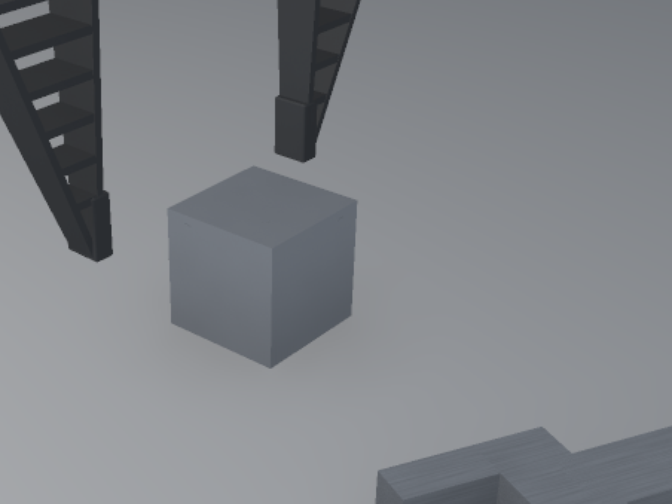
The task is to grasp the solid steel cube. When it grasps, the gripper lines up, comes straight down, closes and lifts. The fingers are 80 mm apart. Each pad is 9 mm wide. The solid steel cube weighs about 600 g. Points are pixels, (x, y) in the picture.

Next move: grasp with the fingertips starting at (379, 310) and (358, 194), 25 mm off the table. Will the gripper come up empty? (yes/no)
yes
